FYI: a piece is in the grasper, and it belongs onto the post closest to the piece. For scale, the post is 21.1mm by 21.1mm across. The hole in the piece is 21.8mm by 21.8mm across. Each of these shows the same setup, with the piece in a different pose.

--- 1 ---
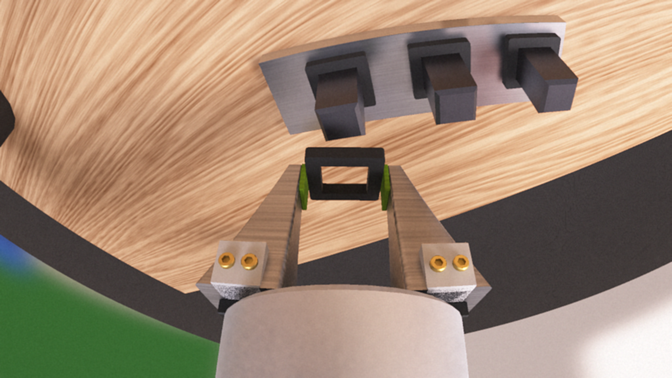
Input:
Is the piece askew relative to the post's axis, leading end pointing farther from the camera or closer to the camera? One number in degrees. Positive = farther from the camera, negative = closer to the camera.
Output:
-6.3
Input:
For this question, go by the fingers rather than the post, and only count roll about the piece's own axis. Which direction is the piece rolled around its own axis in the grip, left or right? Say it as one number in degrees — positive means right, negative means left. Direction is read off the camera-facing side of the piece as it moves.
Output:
0.0
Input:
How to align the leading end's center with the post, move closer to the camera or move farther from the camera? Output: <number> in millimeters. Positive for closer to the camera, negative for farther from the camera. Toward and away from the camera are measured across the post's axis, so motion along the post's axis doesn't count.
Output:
11.5
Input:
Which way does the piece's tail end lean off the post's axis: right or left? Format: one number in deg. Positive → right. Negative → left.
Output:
0.2
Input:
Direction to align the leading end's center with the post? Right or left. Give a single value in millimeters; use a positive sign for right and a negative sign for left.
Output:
-2.2
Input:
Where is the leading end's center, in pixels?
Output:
[344, 170]

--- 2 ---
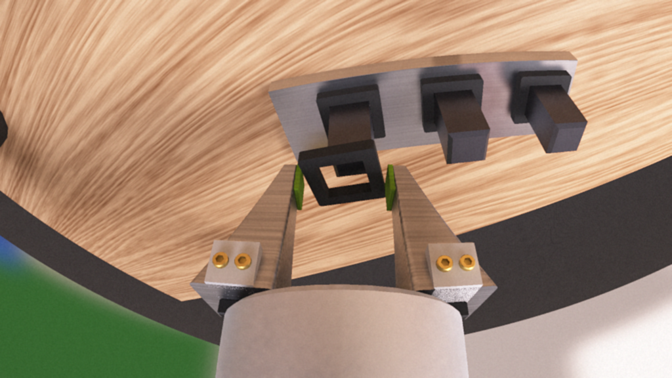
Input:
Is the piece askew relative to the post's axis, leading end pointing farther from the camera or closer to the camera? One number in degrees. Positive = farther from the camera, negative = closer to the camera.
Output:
-0.6
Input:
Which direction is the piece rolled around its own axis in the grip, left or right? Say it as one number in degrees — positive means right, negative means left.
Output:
-14.3
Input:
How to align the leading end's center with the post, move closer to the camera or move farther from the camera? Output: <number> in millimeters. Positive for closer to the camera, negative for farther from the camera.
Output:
-1.5
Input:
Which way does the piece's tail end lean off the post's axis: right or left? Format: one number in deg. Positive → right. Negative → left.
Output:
-0.3
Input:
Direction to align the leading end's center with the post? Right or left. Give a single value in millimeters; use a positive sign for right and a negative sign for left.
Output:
4.2
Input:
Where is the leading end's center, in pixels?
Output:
[344, 170]

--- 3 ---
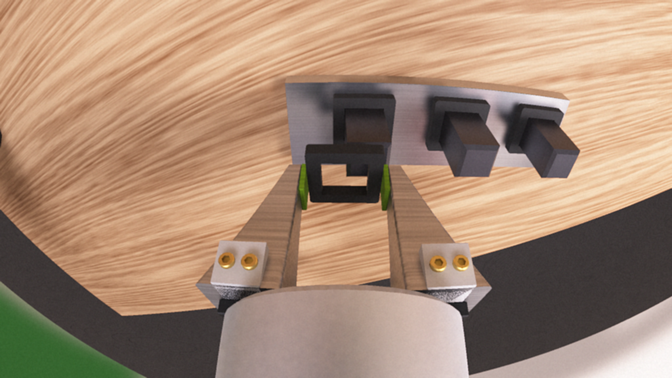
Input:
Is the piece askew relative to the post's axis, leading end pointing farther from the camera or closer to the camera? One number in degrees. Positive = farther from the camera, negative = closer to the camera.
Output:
-8.4
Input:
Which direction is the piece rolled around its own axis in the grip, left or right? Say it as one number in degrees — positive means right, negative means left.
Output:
0.0
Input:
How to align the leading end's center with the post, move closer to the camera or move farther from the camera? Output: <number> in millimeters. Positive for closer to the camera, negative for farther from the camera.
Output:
0.1
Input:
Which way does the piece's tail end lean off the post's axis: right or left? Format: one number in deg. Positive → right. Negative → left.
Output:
-2.7
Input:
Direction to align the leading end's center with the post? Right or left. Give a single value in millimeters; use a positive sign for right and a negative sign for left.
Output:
11.7
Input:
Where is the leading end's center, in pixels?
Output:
[344, 170]

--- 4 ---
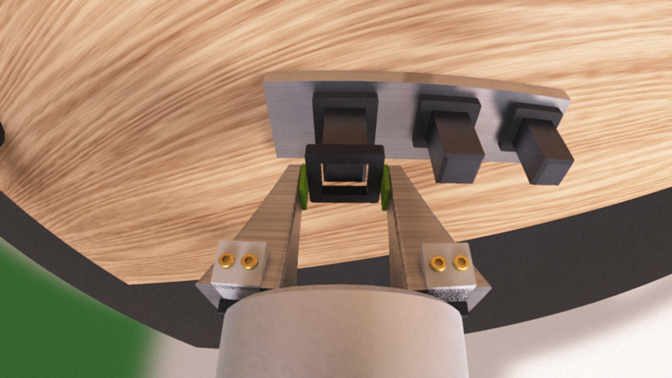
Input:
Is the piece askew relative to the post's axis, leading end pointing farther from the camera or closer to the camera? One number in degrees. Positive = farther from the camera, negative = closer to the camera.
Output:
0.0
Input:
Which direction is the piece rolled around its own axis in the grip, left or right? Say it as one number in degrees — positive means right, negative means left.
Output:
0.0
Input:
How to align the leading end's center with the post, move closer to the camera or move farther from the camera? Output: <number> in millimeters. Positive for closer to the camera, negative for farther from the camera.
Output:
0.0
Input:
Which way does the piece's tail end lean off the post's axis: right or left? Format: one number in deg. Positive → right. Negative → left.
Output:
0.0
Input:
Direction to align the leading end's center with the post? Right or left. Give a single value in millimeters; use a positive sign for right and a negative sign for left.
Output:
0.0
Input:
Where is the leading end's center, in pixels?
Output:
[344, 170]

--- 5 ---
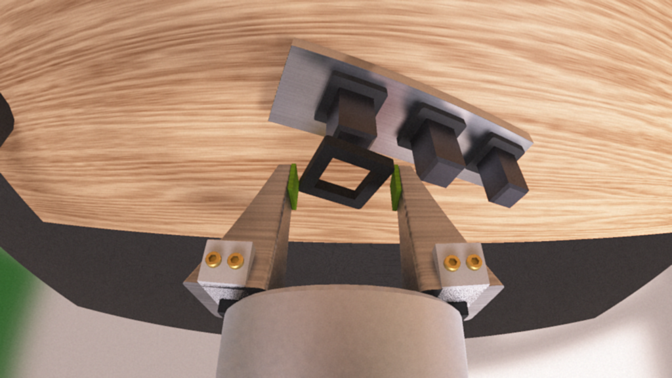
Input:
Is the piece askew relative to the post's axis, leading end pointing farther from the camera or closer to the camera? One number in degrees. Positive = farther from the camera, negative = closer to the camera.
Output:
0.0
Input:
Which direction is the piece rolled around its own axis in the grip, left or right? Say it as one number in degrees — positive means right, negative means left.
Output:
25.7
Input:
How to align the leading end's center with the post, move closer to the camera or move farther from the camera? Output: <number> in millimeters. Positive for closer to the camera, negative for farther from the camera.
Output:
-1.4
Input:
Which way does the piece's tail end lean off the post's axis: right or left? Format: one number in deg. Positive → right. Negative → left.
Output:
0.0
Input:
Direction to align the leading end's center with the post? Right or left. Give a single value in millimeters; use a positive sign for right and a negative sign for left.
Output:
2.8
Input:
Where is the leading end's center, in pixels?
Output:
[344, 170]

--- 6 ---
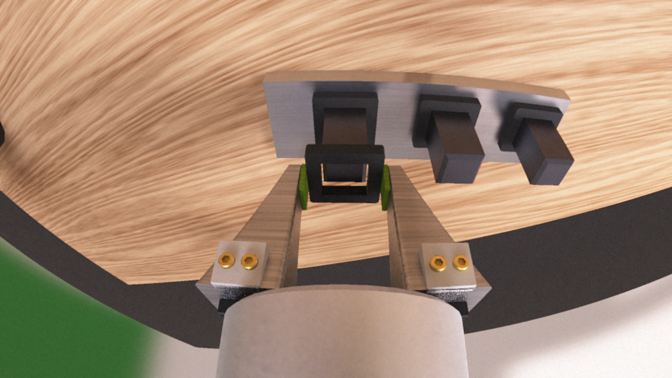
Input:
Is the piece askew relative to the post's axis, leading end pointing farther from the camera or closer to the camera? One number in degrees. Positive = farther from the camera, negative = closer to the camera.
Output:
0.0
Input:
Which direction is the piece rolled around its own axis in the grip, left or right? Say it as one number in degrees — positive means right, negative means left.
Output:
0.0
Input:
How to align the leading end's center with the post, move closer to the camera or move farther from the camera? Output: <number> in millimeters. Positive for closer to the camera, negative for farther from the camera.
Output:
0.0
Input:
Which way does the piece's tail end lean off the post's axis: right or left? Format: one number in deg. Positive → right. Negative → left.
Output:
0.0
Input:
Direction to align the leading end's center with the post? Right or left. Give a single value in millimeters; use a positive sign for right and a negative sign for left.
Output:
0.0
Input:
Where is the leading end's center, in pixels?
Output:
[344, 170]

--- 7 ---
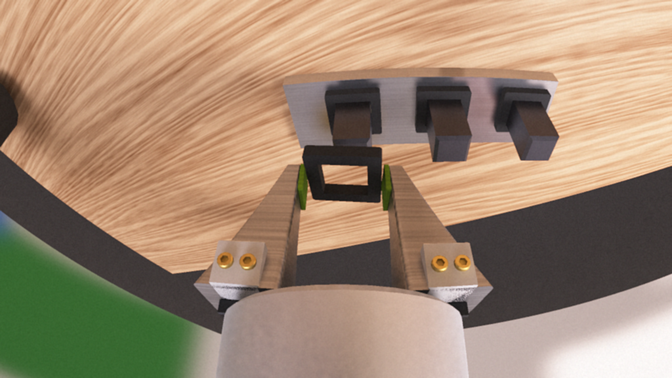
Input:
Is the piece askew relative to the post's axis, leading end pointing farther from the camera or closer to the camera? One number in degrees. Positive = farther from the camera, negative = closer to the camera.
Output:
-2.3
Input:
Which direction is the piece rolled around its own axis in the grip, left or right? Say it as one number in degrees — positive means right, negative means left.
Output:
-4.4
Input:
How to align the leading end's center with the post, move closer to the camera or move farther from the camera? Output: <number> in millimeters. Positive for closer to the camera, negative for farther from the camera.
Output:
-18.3
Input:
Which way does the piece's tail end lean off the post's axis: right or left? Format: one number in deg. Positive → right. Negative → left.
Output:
-3.1
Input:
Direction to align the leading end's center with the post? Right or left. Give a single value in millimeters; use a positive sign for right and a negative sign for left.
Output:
3.4
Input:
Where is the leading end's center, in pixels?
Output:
[345, 170]

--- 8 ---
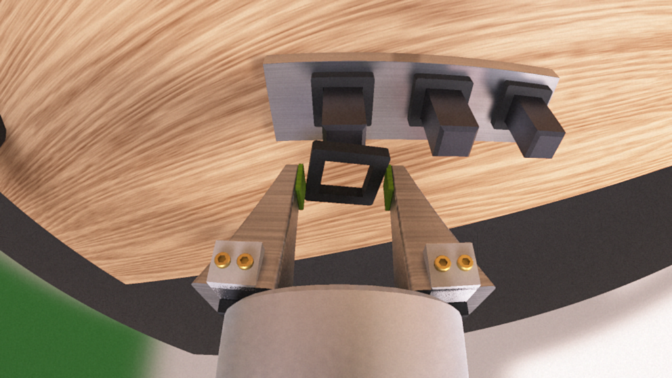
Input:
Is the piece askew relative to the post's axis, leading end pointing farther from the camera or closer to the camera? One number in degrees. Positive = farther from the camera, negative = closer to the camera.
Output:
0.6
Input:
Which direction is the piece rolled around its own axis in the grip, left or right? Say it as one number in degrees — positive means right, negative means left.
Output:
10.5
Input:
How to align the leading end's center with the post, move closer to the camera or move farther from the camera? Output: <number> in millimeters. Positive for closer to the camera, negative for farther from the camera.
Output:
5.5
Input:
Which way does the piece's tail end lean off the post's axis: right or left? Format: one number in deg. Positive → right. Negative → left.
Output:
1.8
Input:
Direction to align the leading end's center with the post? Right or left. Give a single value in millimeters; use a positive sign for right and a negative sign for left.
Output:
0.3
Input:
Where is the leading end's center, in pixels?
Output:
[344, 170]
